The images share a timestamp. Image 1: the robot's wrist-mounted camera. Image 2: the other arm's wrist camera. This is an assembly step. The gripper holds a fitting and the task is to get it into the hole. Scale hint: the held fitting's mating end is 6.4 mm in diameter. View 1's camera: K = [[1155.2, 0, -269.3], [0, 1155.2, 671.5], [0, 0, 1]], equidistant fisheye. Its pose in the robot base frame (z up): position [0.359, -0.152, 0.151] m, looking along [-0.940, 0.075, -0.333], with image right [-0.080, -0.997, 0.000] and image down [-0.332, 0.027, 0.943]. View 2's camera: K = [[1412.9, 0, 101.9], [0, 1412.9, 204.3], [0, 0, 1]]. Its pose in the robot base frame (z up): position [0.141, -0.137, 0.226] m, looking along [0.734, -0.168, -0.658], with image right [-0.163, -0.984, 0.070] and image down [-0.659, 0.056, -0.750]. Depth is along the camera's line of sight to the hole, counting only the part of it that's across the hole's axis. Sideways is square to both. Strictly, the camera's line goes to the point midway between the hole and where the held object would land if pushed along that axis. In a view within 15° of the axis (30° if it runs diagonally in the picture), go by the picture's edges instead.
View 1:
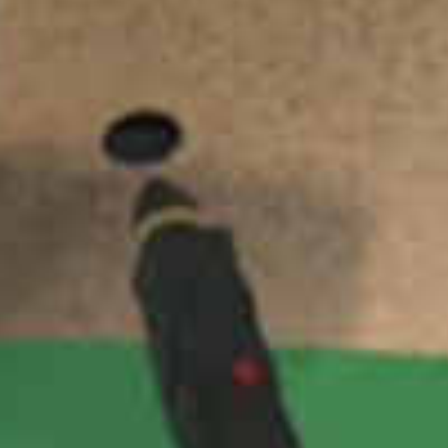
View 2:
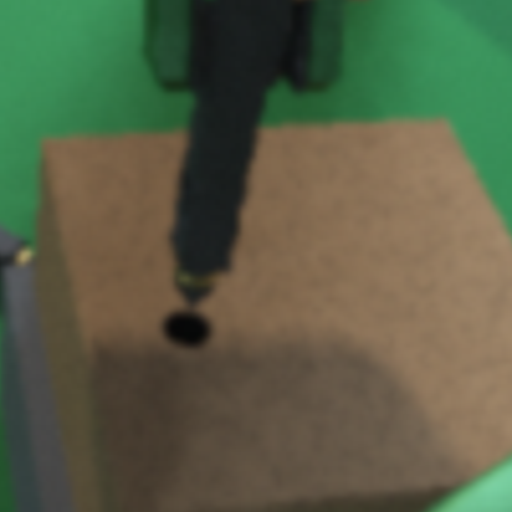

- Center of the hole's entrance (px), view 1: [142, 139]
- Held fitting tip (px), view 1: [155, 186]
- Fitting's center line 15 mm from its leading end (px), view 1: [197, 314]
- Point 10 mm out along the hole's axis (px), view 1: [165, 218]
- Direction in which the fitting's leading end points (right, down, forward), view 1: [-0.03, -0.93, 0.37]
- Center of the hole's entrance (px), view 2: [187, 328]
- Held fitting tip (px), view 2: [191, 300]
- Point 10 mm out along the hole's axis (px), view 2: [194, 281]
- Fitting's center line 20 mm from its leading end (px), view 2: [211, 195]
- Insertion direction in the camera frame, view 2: [-0.07, 0.75, 0.66]
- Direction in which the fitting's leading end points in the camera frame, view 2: [-0.09, 0.77, 0.63]
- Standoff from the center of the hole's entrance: 6.1 mm
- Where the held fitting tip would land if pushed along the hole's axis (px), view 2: [187, 328]
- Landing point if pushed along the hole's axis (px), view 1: [142, 140]

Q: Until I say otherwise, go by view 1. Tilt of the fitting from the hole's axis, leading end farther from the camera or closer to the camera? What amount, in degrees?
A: 1° farther
